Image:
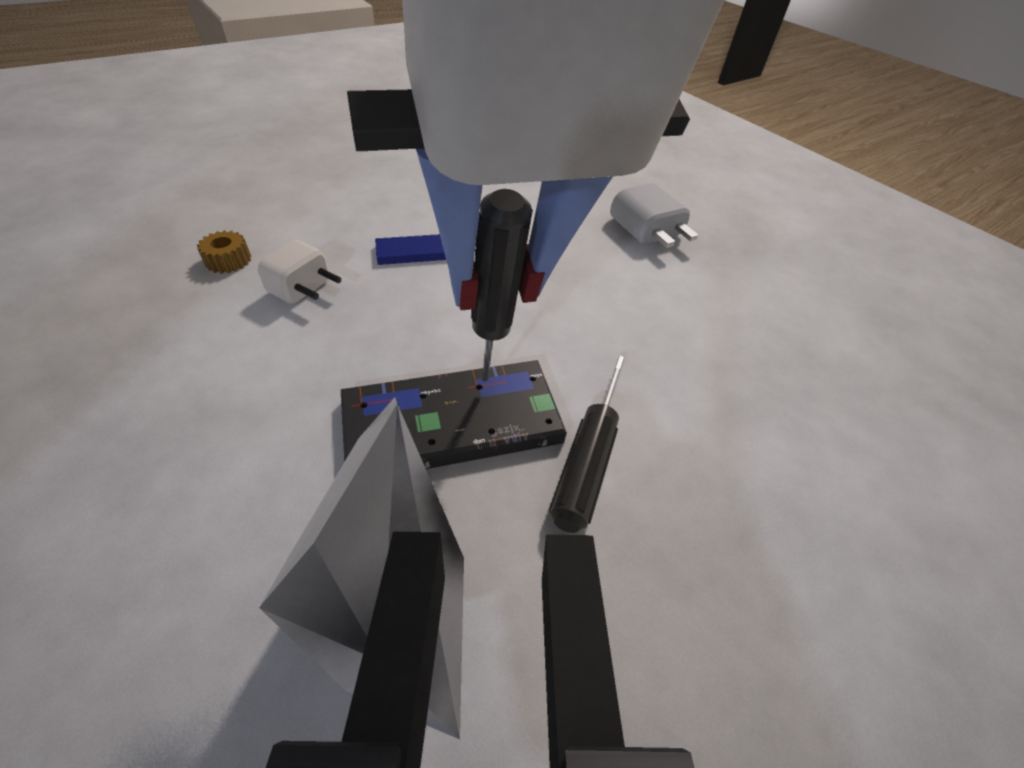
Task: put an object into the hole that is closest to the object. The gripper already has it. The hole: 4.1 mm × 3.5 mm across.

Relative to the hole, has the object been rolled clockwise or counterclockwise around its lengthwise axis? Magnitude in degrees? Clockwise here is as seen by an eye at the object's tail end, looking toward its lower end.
Can't tell exactly from this view: somewhere between 14° clockwise and 32° counterclockwise. I'd look again from closer, or from another side.
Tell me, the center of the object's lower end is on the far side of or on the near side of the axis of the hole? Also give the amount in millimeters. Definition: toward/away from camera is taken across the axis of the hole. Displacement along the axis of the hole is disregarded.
near side, 0.9 mm
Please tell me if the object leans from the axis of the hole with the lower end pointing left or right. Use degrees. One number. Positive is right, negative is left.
-3
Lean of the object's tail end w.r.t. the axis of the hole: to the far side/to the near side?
near side
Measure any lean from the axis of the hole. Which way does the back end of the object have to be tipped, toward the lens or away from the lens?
Away from the lens
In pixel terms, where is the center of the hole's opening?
[479, 387]
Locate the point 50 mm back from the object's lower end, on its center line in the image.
[492, 316]
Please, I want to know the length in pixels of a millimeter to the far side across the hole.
1.5
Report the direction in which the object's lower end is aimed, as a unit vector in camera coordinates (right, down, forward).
[-0.11, 0.52, 0.84]
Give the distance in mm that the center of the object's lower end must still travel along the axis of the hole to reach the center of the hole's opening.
7.9 mm
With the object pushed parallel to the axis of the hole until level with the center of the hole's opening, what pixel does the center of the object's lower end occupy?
[484, 388]
